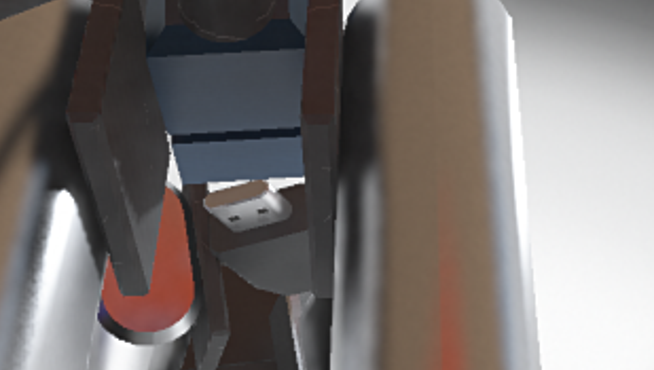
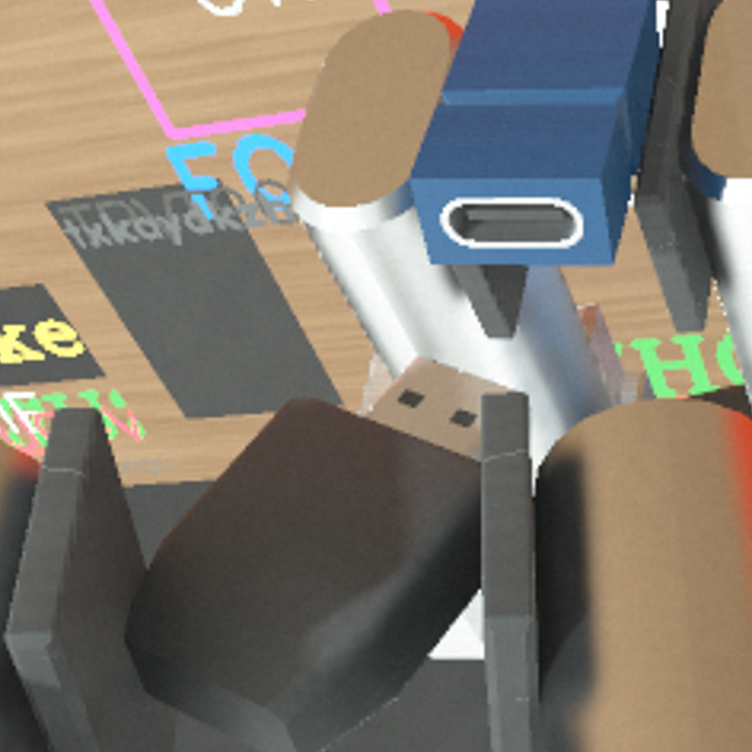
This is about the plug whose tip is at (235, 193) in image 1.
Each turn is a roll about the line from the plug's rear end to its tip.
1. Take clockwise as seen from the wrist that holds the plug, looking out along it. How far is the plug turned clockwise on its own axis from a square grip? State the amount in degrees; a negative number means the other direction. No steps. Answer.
-8.1
